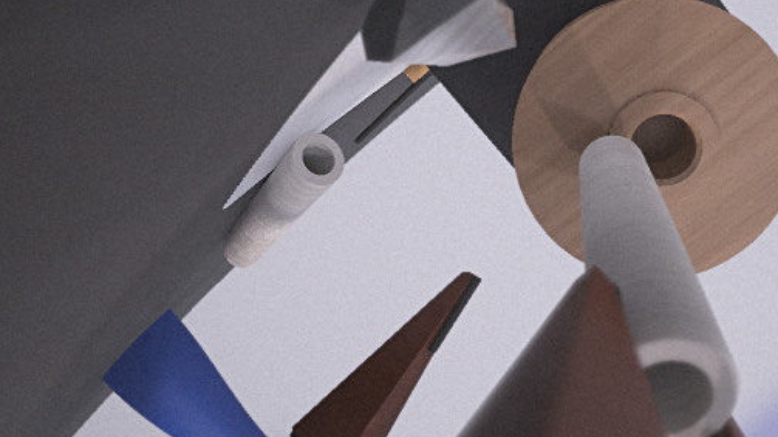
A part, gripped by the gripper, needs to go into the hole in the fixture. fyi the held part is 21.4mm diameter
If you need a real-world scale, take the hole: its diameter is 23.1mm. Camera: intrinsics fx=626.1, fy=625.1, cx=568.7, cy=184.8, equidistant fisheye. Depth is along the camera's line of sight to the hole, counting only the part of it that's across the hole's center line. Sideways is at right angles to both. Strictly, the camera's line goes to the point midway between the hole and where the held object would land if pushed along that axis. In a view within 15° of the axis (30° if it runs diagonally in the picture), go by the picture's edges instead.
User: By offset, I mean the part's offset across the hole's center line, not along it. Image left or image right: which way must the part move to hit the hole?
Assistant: Image right
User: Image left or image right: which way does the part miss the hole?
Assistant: Image left
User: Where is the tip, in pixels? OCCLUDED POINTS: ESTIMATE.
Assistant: (612, 167)
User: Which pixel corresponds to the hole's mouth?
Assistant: (664, 148)
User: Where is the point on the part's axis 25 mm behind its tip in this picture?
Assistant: (618, 191)
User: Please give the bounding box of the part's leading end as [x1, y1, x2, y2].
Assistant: [579, 135, 645, 199]
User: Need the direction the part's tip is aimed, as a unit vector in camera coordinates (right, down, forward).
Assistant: [0.00, -0.29, 0.96]
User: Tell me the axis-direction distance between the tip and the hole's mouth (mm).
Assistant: 11
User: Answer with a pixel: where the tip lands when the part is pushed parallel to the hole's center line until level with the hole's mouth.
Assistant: (610, 159)
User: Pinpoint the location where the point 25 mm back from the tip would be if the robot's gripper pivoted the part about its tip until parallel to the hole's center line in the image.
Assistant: (618, 191)
